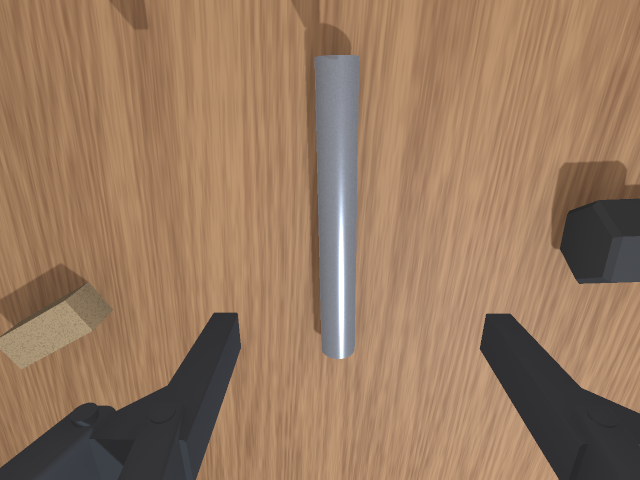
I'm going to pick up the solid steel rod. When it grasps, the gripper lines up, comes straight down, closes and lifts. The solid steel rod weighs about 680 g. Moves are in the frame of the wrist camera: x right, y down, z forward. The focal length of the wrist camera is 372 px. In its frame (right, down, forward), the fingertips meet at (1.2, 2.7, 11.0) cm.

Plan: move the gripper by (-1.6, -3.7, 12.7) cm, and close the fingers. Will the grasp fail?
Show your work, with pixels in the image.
Open fingertips: (256, 224) and (369, 224)
Their height above the table: 1.1 cm
Way in: clear.
The fingers overlap it by 1.3 cm from their tips.
Width at the pads: 2.3 cm
Once gripped, the pads press on it head-on.
Weight: about 680 g
Center of mass: (337, 223), 0.1 cm horizontally from the middle of where it's gripped
The pads can hold that.
Answer: No.
